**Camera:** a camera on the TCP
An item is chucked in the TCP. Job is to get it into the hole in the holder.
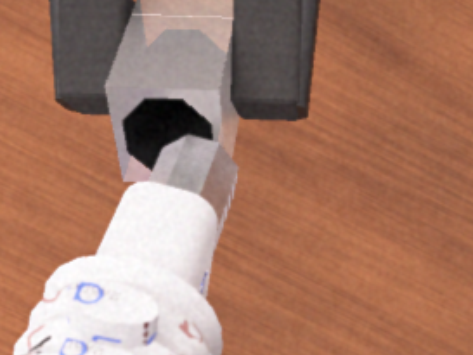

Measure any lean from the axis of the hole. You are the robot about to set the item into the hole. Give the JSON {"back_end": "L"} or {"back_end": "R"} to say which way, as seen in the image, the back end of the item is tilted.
{"back_end": "L"}
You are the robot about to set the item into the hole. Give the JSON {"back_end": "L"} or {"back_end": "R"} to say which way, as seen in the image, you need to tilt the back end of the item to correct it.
{"back_end": "R"}
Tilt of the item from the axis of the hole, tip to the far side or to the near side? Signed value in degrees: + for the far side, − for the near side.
-3
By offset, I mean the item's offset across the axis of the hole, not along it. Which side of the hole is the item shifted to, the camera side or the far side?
The far side, 2.2 mm.
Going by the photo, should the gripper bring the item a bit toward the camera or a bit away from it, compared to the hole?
A bit toward the camera, 2.2 mm.
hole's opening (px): (168, 138)
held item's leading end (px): (200, 168)
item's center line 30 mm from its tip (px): (140, 320)
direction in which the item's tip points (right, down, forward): [0.15, -0.76, 0.63]
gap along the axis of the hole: 1.7 mm
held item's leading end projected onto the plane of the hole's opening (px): (201, 161)
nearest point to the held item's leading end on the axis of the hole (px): (166, 145)
